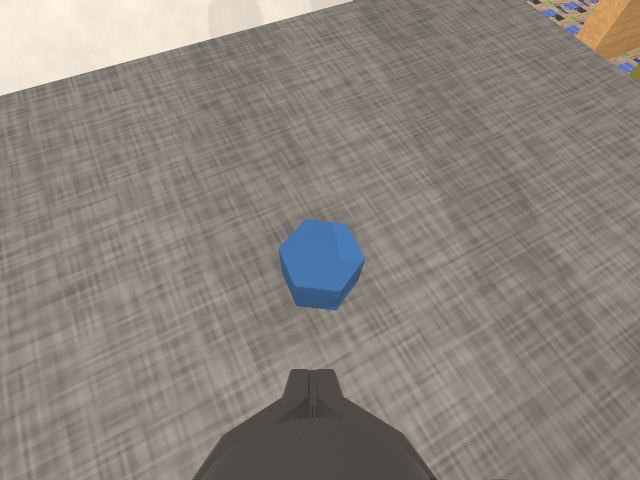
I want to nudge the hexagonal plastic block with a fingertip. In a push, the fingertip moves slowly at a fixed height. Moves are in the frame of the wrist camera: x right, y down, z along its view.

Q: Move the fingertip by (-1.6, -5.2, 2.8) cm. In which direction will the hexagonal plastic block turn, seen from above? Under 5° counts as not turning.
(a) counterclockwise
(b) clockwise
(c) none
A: b

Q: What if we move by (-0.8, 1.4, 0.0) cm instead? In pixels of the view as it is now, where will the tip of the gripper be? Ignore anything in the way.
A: (294, 415)

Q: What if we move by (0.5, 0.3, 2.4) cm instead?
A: (322, 372)
